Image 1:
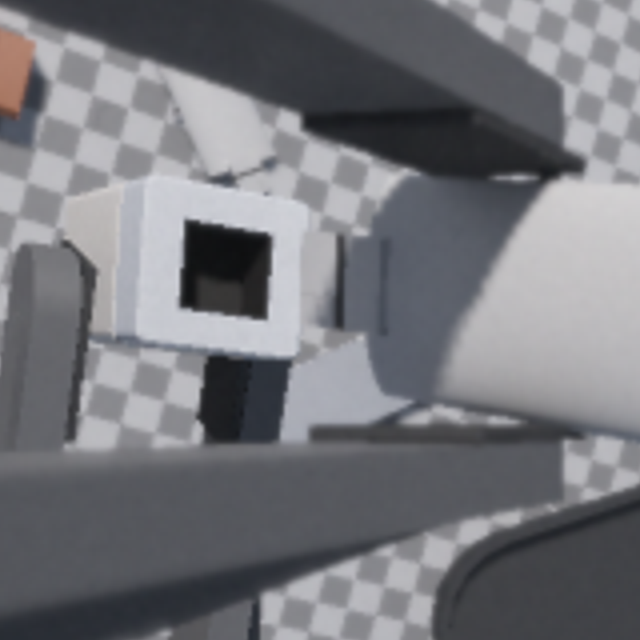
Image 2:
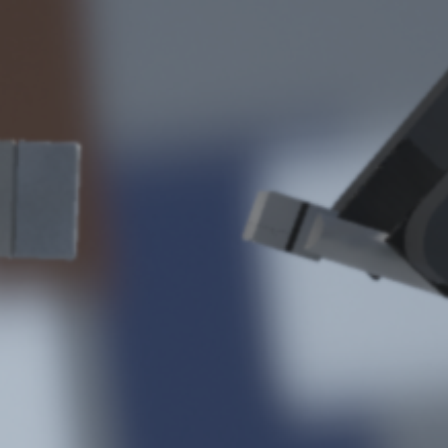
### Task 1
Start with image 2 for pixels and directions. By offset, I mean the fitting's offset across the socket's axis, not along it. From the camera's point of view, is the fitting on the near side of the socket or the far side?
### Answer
The near side.

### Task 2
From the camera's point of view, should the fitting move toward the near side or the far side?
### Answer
Toward the far side.

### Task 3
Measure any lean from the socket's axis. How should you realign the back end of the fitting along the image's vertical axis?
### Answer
Tilt it up

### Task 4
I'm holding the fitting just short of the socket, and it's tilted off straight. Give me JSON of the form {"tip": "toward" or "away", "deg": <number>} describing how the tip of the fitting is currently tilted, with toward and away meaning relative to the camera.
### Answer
{"tip": "away", "deg": 4}

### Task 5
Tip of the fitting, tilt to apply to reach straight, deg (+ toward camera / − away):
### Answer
4°

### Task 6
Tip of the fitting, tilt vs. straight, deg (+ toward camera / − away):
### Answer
-4°
